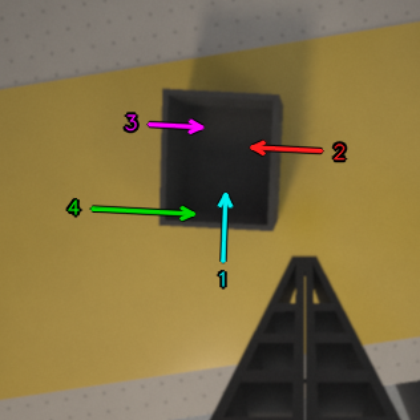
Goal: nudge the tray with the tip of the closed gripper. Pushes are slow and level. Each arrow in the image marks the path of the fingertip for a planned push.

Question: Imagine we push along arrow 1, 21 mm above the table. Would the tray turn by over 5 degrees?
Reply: No
